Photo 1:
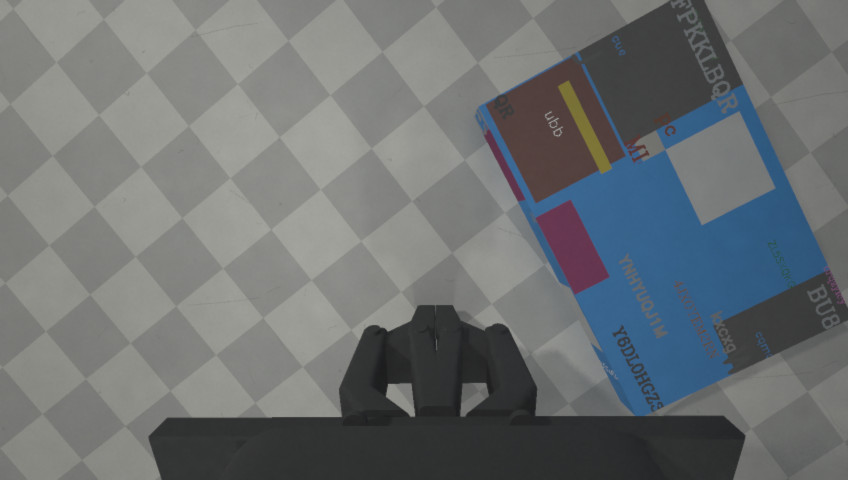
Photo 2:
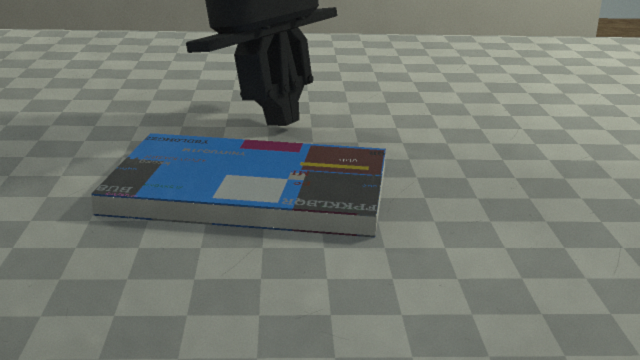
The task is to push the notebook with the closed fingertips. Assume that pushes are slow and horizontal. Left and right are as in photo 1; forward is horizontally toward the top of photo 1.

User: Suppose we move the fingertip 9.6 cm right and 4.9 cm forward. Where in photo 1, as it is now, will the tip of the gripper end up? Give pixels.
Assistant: (691, 197)

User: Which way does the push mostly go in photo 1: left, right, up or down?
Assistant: right

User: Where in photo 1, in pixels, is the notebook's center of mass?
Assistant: (655, 213)

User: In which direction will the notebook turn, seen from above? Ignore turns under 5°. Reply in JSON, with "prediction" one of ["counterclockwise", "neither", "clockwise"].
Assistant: {"prediction": "neither"}

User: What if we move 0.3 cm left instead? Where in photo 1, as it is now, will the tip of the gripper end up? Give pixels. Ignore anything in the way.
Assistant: (429, 323)

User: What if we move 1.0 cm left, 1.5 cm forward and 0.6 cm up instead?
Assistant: (410, 288)

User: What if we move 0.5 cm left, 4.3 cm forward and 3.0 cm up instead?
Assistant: (419, 212)
